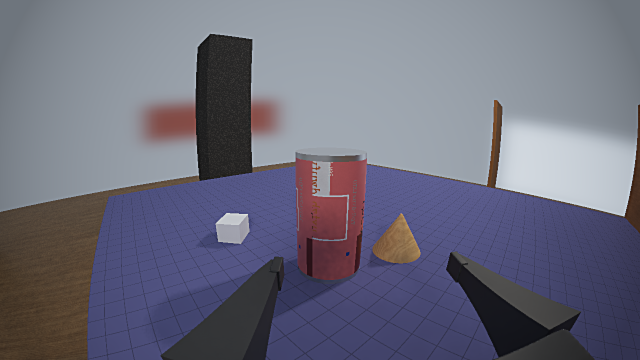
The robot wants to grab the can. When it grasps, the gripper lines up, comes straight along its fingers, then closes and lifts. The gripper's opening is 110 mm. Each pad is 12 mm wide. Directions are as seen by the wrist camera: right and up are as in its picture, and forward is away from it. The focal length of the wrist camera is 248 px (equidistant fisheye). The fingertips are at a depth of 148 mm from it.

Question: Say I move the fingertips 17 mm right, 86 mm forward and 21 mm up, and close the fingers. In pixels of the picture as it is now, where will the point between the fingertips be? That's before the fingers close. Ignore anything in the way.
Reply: (371, 215)

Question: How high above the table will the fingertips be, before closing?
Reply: 62 mm

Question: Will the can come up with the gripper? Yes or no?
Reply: No
